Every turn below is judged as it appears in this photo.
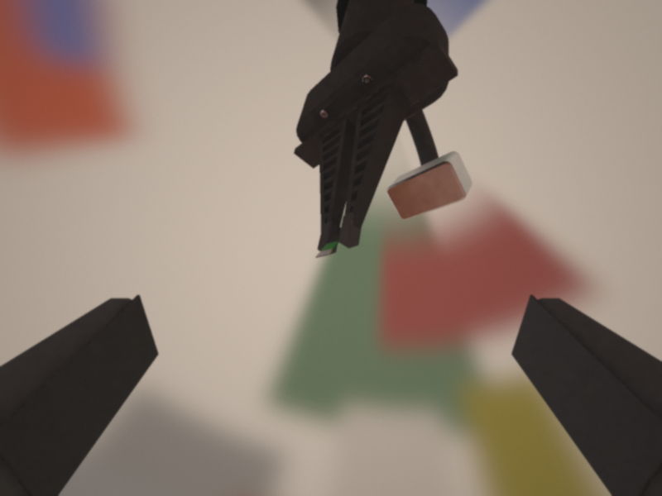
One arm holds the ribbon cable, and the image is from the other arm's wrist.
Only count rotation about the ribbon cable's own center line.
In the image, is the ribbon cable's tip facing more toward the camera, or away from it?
Toward
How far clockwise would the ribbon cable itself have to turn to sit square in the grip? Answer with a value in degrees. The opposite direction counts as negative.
-5
